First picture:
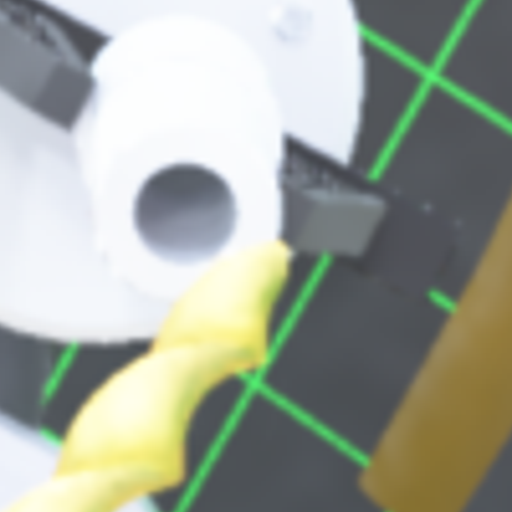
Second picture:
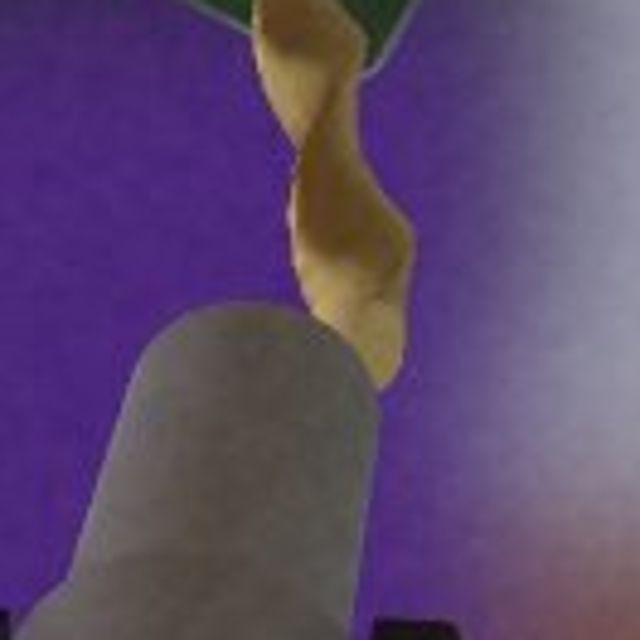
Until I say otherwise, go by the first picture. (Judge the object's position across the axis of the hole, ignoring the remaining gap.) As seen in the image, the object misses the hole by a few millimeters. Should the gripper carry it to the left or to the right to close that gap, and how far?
To the left, 5.1 mm
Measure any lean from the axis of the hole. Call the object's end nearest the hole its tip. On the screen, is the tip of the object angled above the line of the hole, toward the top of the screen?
Yes
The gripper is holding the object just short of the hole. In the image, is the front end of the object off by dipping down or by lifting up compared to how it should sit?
up
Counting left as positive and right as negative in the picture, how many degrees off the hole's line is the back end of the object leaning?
19°
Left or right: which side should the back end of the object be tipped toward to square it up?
Right
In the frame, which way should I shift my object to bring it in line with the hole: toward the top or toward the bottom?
top
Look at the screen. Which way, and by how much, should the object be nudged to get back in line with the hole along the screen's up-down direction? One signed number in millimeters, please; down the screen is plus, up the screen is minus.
-3.8 mm
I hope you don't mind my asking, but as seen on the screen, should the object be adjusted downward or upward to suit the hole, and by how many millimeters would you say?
Upward, 3.8 mm
